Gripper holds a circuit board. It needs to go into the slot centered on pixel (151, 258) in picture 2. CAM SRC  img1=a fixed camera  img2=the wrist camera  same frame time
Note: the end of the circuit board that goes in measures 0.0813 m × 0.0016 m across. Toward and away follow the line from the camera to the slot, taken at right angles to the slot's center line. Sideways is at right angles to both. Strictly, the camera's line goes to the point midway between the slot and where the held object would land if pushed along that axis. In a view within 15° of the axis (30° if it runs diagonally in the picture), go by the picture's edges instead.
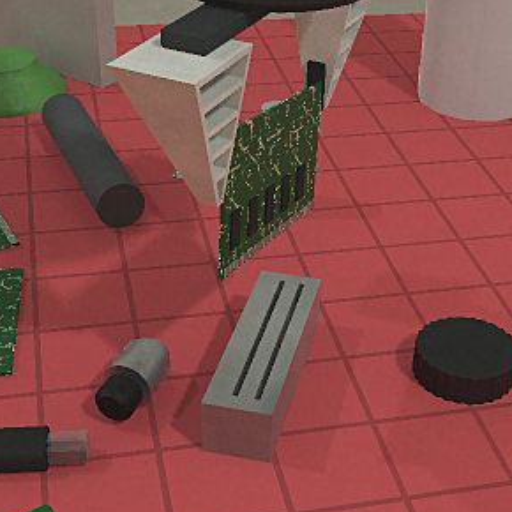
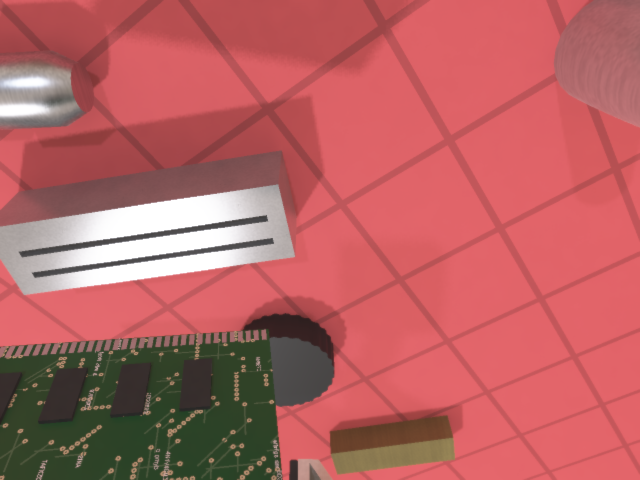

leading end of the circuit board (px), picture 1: [269, 241]
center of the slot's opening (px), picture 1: [281, 337]
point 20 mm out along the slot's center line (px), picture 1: [282, 296]
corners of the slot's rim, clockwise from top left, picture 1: [298, 284], [304, 285], [260, 398], [254, 397]
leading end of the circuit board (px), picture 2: [104, 341]
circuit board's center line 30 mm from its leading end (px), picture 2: [72, 449]
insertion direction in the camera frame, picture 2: [-0.02, -0.57, 0.82]
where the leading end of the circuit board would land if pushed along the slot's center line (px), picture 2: [150, 241]
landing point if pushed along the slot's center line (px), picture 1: [267, 331]
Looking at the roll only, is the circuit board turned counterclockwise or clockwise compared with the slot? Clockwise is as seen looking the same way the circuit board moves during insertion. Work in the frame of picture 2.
clockwise
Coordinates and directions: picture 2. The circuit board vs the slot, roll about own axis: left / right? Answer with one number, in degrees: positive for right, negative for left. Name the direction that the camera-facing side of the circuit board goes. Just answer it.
12
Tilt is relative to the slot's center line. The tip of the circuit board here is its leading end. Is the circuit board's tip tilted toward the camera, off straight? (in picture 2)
No.
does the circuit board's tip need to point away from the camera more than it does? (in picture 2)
no
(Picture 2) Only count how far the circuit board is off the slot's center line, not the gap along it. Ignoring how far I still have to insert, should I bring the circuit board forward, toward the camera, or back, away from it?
I should bring it back.
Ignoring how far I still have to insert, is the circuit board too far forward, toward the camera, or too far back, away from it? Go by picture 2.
It's too far forward.
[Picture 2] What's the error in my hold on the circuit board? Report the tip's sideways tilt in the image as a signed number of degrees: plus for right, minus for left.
-6°
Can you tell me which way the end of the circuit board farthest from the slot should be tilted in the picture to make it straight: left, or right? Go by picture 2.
Left
